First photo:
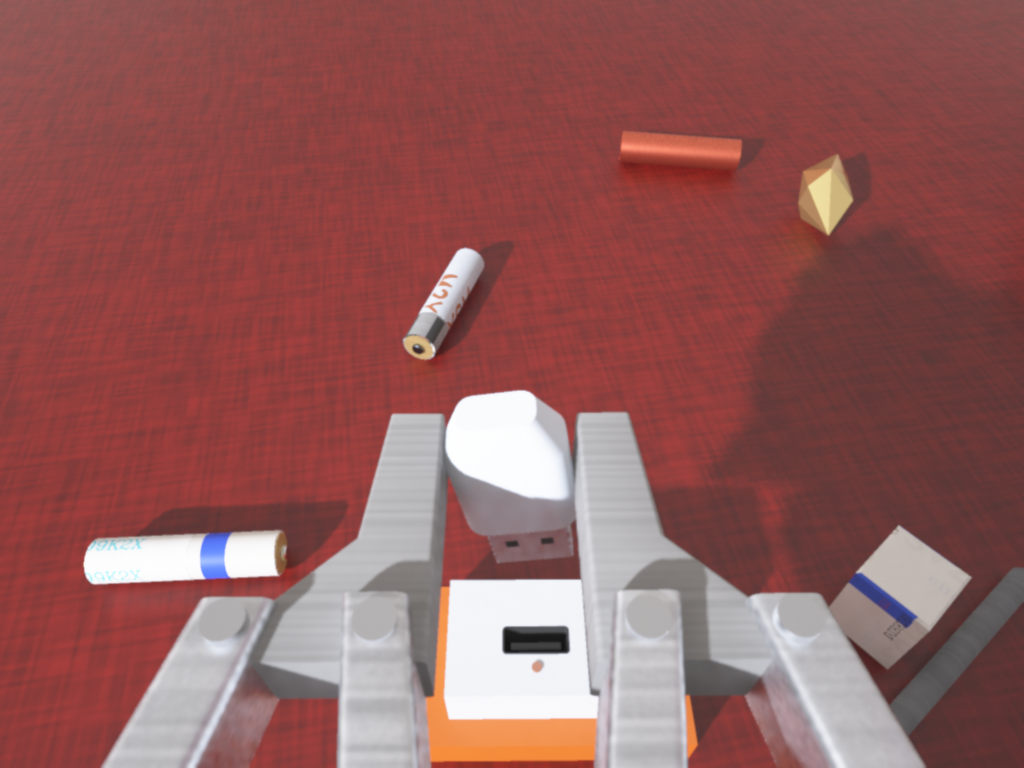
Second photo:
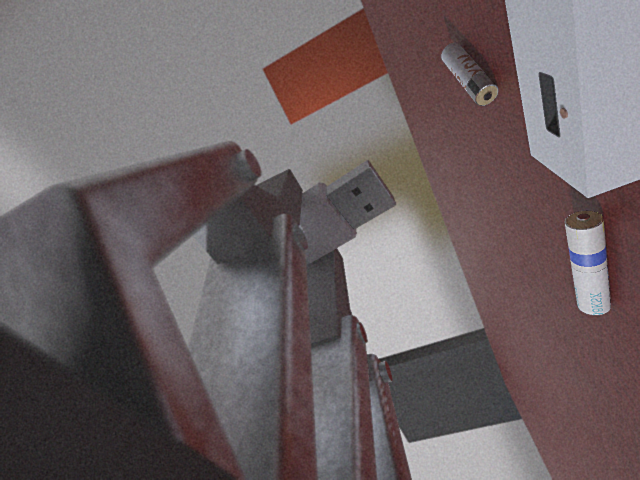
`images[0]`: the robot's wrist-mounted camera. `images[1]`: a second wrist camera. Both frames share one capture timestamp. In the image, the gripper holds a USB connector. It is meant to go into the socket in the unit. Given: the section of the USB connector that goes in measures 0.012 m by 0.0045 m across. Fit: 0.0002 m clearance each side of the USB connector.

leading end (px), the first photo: (534, 547)
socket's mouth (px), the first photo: (535, 640)
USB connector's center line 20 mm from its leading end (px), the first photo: (514, 475)
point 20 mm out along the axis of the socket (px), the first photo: (538, 594)
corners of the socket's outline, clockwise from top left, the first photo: (503, 627), (567, 627), (568, 652), (503, 652)
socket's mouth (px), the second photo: (549, 105)
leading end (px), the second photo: (382, 182)
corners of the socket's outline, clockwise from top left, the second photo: (539, 72), (553, 77), (559, 136), (546, 129)
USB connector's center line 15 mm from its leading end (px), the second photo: (329, 215)
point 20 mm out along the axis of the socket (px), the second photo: (449, 149)
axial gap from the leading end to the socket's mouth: 35.6 mm
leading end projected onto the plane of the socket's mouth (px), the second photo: (548, 109)
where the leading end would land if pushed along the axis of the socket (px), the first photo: (530, 637)

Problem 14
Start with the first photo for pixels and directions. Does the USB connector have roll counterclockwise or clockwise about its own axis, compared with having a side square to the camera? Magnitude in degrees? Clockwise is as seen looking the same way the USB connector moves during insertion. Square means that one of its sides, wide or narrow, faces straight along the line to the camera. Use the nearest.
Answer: 13 degrees clockwise

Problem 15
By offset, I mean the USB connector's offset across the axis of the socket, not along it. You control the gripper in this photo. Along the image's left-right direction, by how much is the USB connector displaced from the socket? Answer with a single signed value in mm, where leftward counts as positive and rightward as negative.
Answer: +1.0 mm

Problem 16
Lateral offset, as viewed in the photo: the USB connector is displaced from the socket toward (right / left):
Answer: Left

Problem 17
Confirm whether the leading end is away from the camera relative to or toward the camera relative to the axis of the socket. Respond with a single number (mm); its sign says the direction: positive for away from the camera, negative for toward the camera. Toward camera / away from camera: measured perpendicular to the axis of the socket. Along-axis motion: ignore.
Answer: 0.5

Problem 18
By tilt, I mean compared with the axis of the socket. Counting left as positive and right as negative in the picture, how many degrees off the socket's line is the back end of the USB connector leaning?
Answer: 9°

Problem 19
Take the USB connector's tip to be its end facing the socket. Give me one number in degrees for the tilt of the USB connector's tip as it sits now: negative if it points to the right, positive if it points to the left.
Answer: -9°
